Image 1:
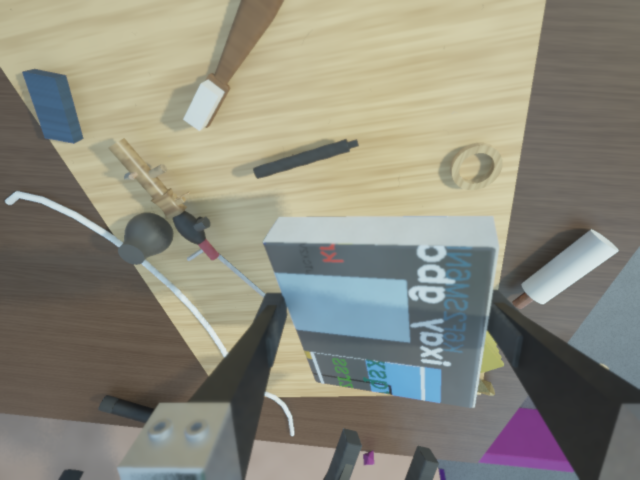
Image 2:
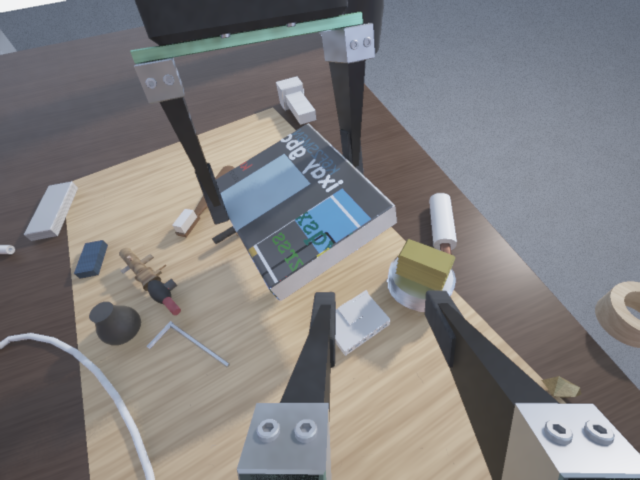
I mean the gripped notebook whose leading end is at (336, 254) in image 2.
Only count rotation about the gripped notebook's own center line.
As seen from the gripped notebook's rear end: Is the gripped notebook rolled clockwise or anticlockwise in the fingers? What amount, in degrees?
14 degrees clockwise
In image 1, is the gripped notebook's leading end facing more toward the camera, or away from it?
Away
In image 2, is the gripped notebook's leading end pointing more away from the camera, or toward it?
Toward
